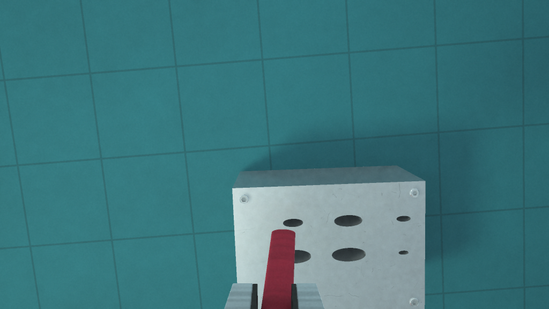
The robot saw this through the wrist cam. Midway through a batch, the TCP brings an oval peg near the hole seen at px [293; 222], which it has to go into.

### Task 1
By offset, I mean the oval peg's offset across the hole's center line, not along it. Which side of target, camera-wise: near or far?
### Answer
Near.

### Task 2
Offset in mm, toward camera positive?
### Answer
10.3 mm

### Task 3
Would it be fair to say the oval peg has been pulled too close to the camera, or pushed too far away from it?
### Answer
pulled

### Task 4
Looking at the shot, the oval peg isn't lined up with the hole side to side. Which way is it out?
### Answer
Left

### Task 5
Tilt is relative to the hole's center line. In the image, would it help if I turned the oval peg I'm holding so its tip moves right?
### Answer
No

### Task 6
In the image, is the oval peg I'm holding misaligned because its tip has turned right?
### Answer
Yes

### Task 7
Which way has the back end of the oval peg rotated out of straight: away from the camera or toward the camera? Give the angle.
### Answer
Away from the camera, 11°

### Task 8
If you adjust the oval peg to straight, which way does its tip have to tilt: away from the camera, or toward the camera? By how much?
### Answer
Away from the camera, 11 degrees
